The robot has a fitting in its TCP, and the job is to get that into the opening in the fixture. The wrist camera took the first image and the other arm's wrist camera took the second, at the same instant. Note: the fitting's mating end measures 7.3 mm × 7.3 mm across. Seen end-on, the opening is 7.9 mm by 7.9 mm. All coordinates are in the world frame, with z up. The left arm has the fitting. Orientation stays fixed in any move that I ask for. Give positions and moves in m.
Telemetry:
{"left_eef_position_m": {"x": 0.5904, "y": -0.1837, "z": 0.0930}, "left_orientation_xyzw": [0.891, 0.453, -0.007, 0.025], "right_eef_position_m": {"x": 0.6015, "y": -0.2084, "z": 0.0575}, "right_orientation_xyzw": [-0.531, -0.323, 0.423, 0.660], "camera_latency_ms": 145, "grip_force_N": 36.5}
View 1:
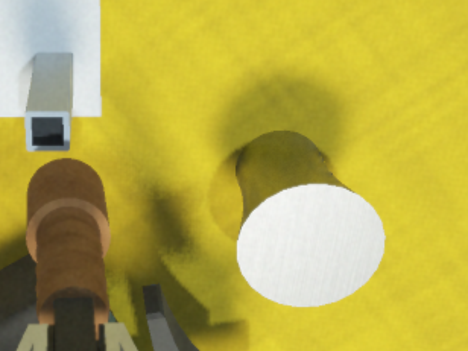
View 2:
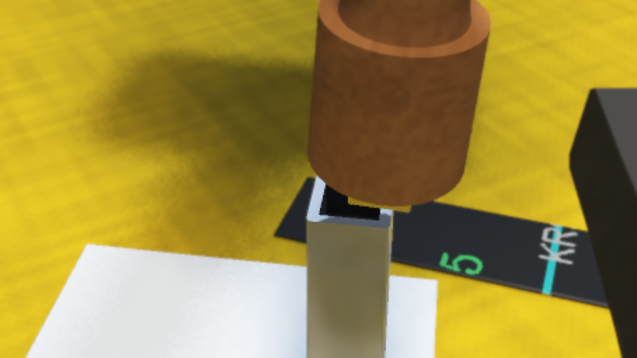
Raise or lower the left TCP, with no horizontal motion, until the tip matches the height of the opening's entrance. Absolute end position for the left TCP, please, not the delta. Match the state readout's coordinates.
{"x": 0.5904, "y": -0.1837, "z": 0.0840}
